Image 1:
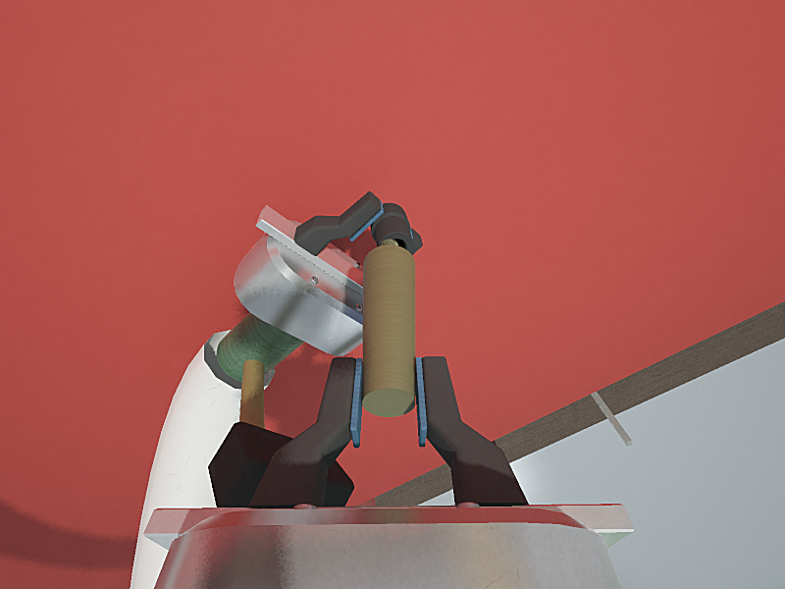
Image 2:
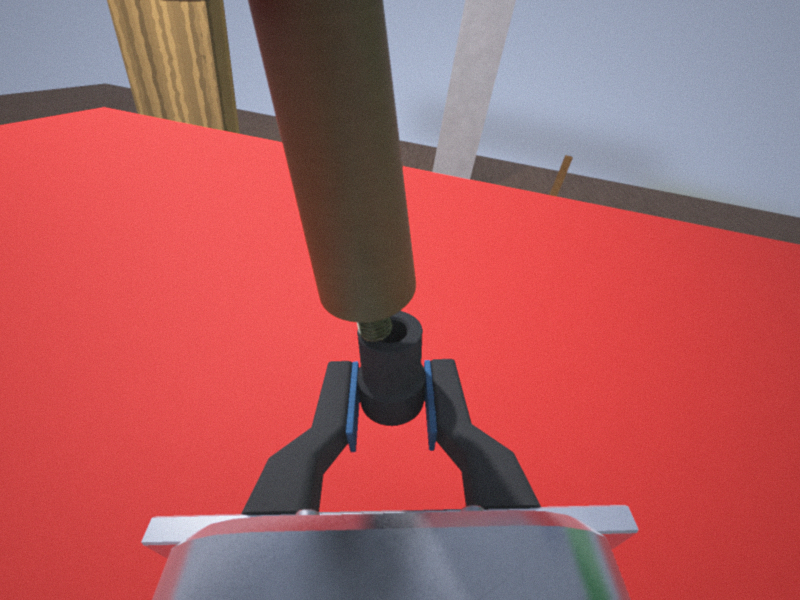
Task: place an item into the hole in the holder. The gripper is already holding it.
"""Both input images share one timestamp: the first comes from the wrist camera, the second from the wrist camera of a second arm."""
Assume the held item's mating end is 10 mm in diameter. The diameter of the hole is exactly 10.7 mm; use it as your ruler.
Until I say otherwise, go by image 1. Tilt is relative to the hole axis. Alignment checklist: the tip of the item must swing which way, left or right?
left
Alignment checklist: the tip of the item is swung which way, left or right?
right
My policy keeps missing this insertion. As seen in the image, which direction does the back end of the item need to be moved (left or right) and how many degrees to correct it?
Right, 8.4 degrees
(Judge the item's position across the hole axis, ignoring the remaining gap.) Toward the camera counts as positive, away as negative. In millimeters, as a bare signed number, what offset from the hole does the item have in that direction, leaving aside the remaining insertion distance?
3
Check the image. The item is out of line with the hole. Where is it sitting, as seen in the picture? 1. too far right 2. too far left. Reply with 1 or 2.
2
